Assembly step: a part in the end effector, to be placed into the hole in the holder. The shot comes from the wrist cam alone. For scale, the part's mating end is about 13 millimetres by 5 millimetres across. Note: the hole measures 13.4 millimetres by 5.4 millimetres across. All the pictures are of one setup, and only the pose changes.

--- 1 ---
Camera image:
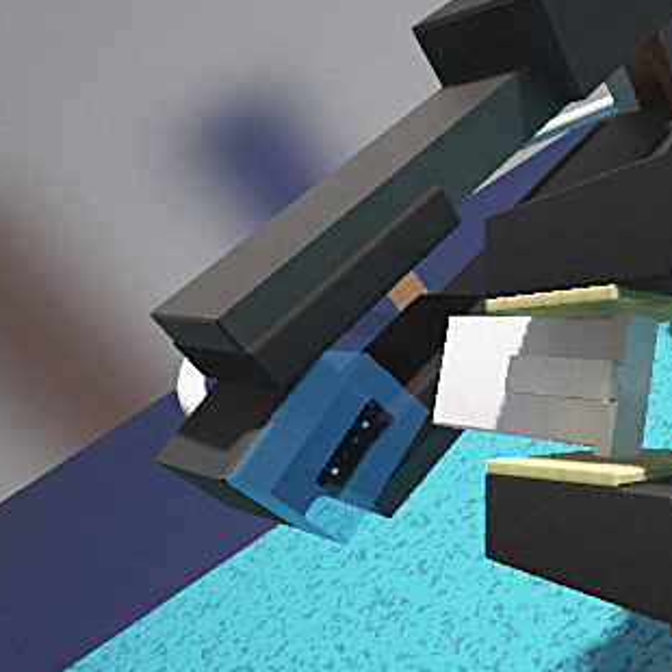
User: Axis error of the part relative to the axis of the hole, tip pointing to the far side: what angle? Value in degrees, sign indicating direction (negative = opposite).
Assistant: -2.1
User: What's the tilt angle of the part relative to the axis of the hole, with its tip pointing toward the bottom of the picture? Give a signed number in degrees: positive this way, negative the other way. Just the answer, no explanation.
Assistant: 0.0
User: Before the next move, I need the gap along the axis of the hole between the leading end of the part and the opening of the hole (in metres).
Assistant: 0.019

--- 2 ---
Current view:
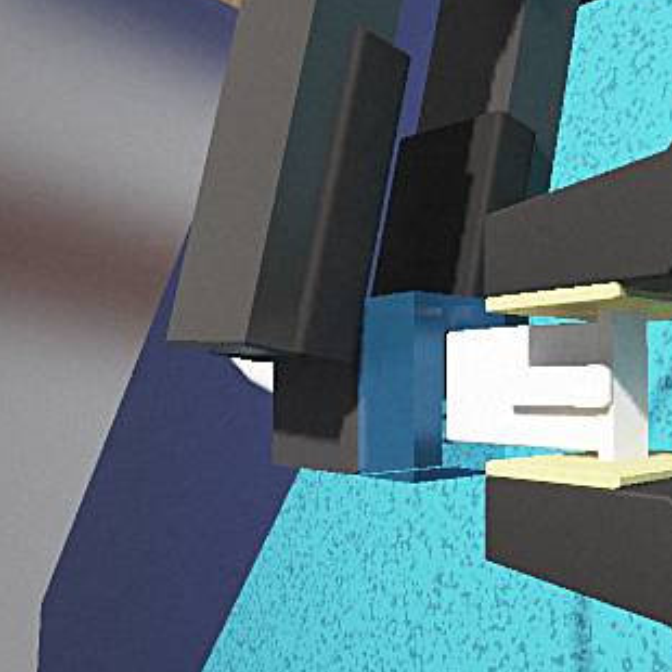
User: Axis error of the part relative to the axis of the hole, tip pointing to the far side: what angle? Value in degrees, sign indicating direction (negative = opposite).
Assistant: 0.0
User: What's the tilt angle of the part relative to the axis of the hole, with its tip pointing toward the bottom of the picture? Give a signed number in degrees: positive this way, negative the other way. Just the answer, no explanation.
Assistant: 0.0
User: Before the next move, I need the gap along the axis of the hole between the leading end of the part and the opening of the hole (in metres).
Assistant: 0.000

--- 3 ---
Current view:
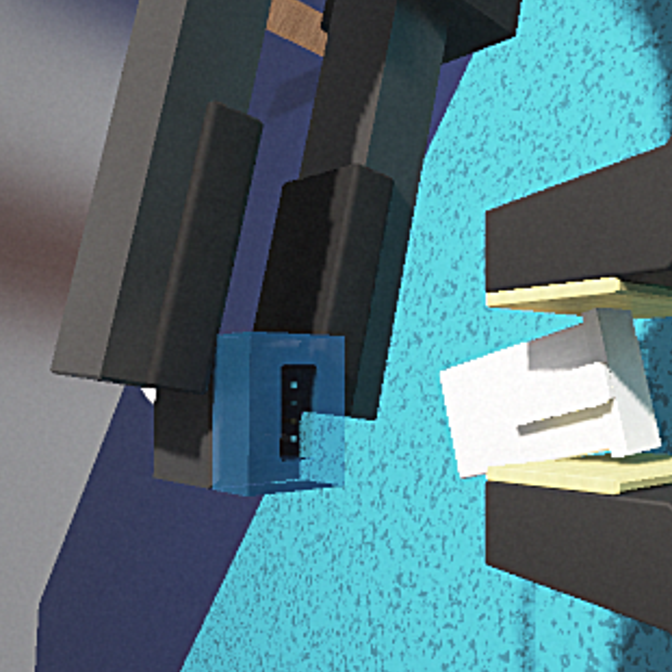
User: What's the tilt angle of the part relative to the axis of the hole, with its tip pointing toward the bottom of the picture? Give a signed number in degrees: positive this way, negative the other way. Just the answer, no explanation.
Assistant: 11.3
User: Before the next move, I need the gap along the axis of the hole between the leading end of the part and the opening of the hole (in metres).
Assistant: 0.029

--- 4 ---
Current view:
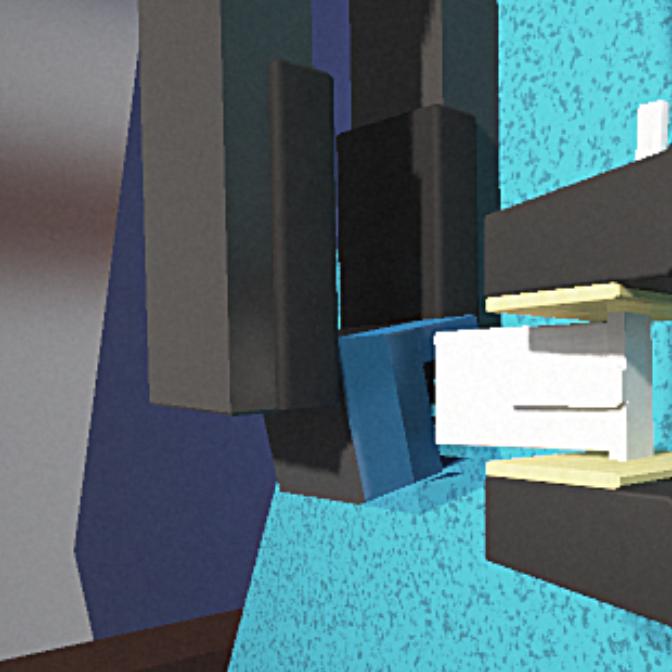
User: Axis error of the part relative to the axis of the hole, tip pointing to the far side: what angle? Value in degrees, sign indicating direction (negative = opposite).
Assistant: -7.3
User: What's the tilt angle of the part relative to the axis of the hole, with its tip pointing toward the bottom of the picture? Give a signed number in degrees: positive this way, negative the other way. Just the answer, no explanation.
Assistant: 0.3
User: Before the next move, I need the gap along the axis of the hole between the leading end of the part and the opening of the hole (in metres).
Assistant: 0.003

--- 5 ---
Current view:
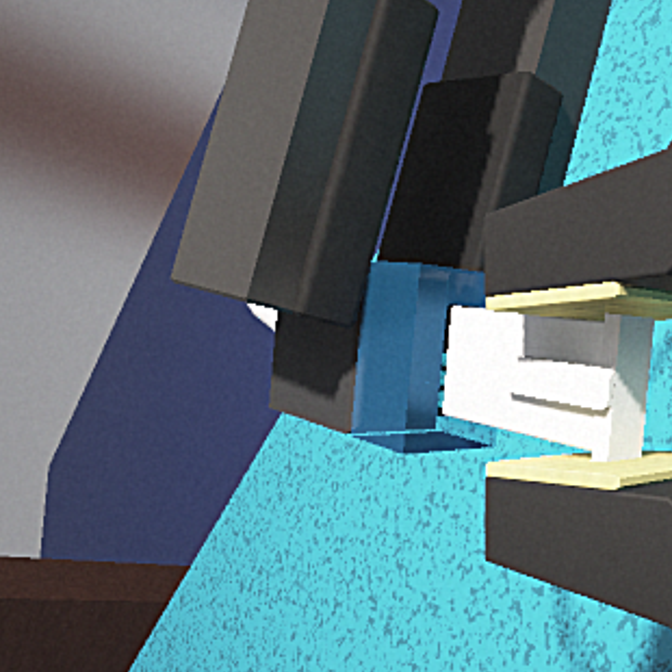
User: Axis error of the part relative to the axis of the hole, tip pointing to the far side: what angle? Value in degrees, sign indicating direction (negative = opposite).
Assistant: -1.3
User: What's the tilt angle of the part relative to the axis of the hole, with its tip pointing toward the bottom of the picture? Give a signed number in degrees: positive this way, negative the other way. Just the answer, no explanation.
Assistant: 0.9
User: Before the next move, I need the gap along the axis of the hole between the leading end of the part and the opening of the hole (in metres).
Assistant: 0.000

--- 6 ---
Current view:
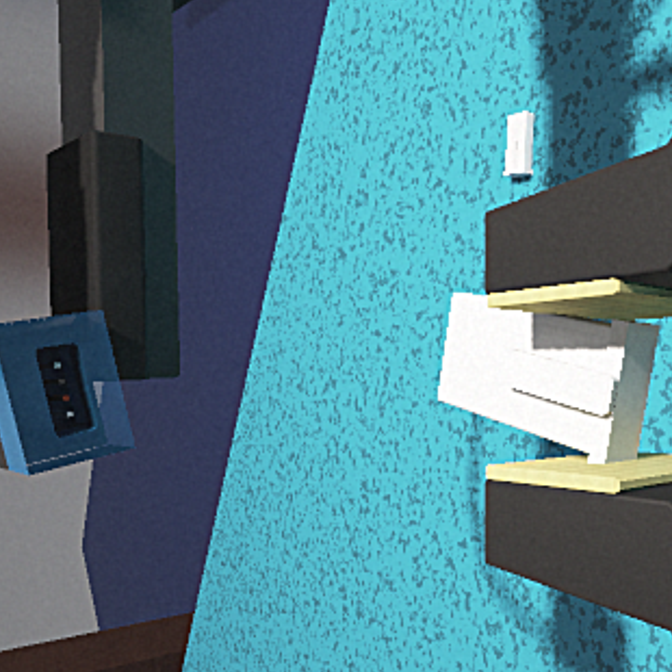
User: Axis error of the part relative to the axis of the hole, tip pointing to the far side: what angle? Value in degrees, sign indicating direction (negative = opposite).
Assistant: -2.3
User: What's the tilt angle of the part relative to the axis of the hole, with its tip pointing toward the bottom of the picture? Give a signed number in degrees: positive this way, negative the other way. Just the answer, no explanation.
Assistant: -12.9
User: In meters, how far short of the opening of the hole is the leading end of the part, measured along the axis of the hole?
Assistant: Can't tell exactly when looking along the axis: roughly 0.054 to 0.068 m. A side view would settle it.

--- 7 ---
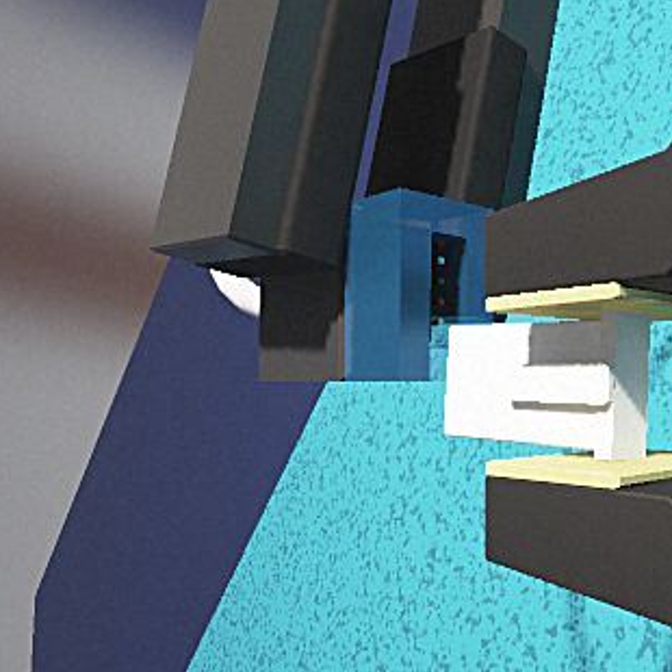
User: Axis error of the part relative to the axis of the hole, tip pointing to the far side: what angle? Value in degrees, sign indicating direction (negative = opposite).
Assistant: -0.3
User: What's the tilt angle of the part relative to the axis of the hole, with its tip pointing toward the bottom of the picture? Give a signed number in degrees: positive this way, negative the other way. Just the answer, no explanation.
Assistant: -0.9
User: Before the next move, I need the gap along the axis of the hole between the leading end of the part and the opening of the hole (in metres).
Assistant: 0.000

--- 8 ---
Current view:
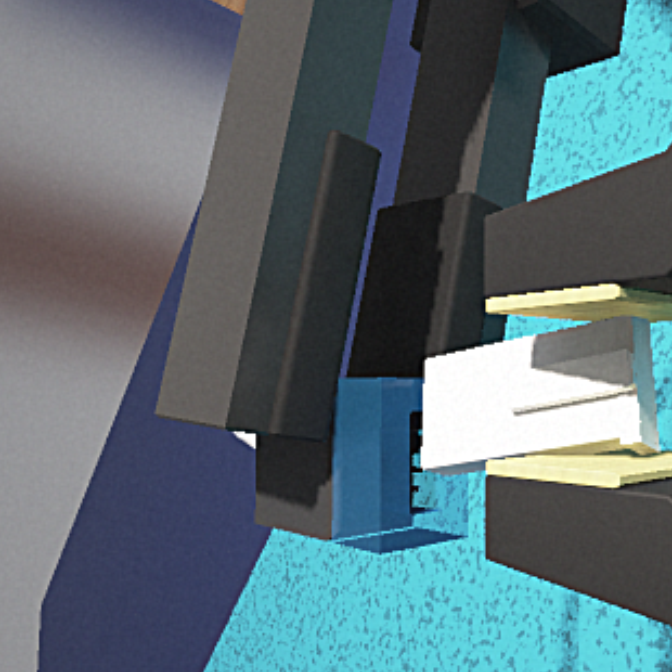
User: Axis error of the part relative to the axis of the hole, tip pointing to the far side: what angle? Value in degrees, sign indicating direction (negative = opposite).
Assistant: -17.1
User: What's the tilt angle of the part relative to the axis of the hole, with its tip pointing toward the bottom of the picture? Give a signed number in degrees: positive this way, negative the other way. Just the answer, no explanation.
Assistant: 11.7
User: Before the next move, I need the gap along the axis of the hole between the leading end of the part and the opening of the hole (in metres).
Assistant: 0.011
